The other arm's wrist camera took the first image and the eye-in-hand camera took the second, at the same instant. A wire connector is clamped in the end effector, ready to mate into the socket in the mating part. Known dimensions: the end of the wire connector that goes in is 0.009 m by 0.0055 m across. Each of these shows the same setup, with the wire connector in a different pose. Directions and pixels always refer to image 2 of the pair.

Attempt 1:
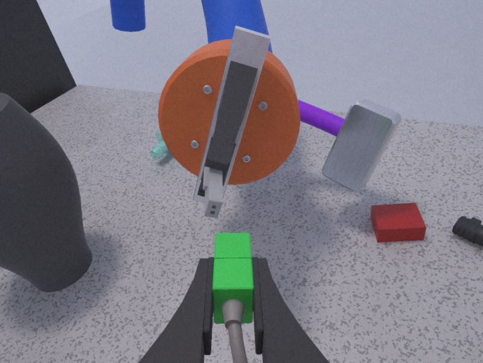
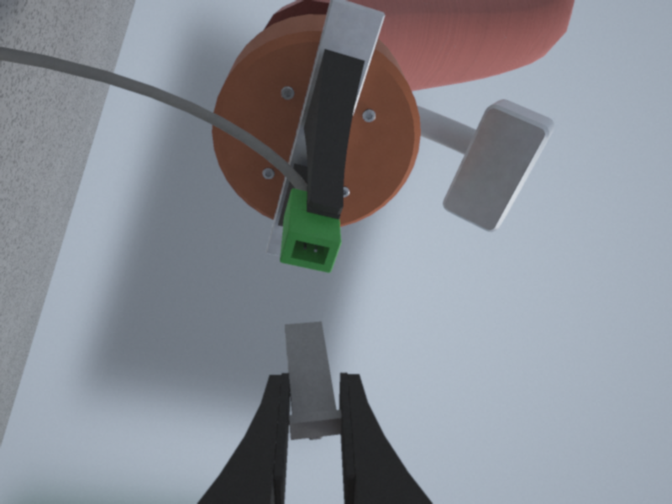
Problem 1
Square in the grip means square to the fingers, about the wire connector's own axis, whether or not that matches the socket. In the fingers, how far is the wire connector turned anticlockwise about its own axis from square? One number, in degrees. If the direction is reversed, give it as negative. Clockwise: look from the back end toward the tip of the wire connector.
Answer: 0

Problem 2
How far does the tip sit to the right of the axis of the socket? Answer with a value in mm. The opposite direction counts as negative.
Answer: -1.4

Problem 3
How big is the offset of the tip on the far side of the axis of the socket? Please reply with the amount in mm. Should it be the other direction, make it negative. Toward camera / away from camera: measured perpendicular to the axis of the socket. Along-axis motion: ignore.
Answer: 7.5

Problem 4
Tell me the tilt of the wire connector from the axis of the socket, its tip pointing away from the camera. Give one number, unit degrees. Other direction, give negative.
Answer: -3

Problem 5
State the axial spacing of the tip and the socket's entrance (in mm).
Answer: 22.4

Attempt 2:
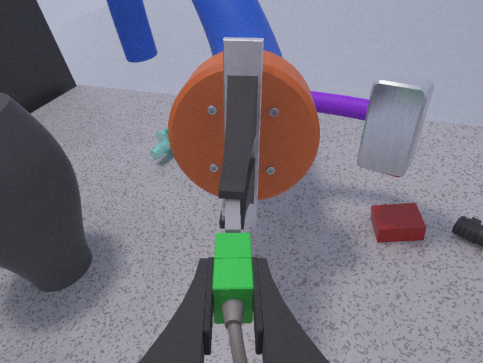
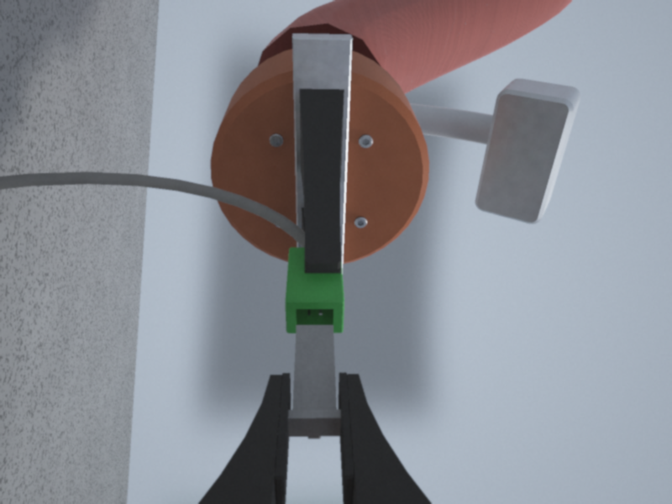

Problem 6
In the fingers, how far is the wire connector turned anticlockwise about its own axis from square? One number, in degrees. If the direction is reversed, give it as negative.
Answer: 0

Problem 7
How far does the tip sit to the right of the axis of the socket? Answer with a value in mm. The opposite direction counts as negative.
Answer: 0.0

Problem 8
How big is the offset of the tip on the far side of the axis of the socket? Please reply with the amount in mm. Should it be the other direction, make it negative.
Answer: 0.0

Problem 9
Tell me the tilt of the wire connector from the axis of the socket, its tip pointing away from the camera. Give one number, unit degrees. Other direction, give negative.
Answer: 0

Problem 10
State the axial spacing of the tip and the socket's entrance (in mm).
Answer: 5.2

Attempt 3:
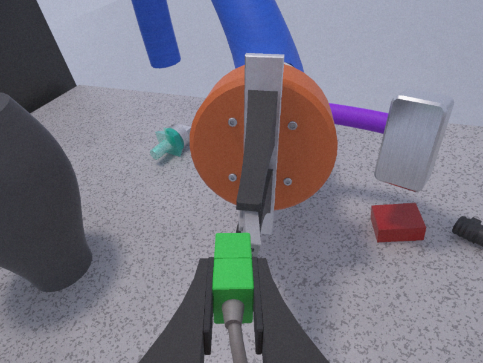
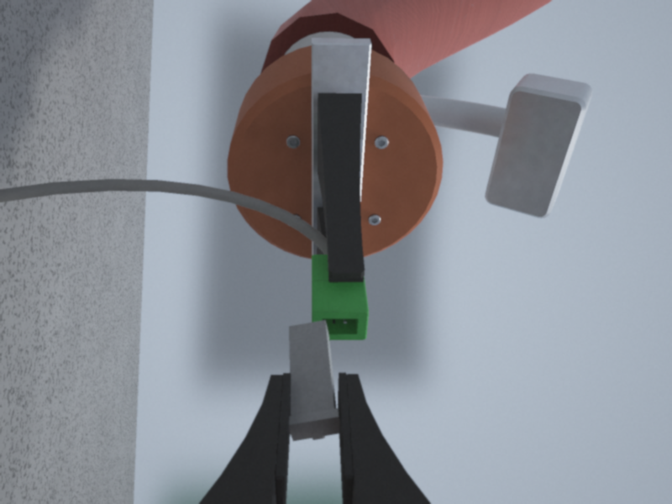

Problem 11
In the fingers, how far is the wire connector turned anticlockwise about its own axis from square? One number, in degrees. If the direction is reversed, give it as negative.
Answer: 10

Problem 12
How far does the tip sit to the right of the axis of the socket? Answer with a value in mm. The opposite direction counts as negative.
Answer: -7.9

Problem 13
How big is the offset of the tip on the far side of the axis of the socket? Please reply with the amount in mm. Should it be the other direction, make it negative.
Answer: -6.9

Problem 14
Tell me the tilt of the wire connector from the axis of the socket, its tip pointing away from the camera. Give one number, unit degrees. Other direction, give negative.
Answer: 0

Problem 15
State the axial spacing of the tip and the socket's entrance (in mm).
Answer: 7.2

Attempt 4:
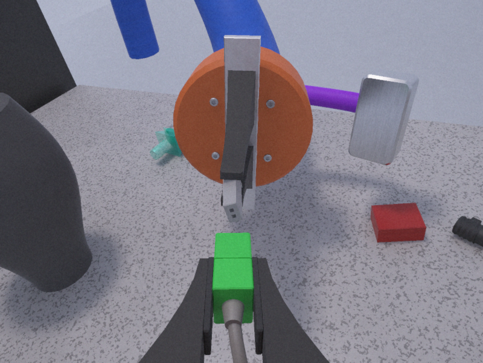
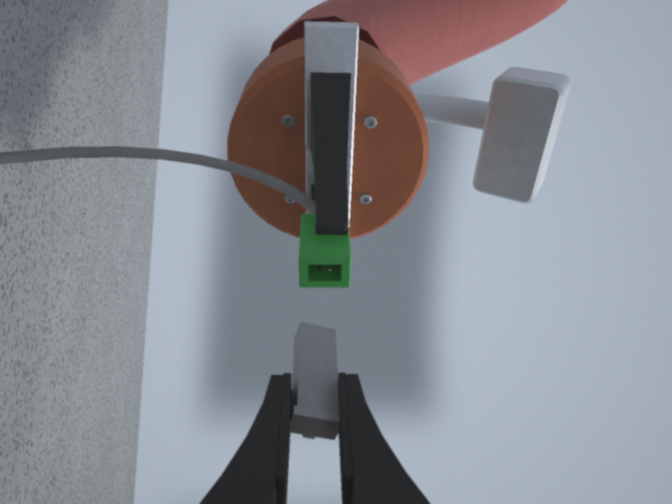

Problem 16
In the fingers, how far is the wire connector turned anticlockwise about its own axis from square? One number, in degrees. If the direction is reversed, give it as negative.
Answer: -17

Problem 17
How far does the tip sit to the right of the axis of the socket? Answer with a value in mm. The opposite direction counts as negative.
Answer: -2.7

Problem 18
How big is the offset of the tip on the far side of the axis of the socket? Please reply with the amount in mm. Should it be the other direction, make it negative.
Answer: 0.0

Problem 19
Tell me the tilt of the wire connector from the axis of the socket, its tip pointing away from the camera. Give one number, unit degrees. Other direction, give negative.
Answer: 0

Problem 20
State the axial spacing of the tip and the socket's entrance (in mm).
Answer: 24.2
